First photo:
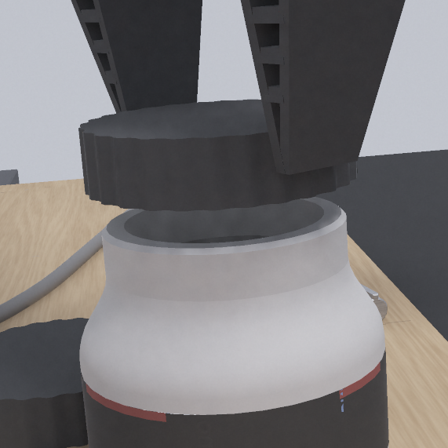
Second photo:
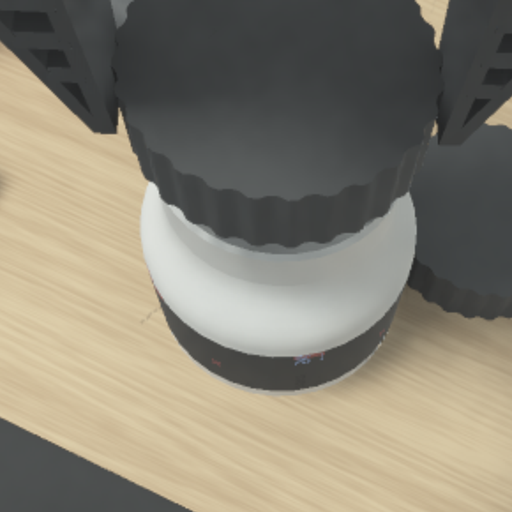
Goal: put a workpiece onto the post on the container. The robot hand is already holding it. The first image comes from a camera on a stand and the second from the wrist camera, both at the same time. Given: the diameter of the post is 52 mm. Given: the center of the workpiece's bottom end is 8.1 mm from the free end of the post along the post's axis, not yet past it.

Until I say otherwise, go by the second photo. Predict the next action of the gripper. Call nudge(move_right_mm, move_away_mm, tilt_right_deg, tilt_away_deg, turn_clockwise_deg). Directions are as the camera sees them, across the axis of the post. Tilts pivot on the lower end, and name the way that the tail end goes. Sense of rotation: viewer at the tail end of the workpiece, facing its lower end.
nudge(0.1, 0.1, 0, 0, 0)
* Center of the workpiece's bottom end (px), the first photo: x=222, y=180
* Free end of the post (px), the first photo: x=224, y=217
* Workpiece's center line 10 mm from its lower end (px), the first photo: x=219, y=133
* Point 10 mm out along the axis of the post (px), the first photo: x=221, y=171
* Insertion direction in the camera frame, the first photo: [0.05, 0.97, 0.23]
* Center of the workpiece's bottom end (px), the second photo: x=280, y=117
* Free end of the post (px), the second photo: x=280, y=146
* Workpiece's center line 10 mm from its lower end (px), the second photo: x=280, y=75
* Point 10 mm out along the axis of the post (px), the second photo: x=281, y=109
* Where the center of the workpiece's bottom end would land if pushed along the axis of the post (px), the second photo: x=280, y=147
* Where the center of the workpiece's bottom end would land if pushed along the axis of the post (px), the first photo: x=225, y=216
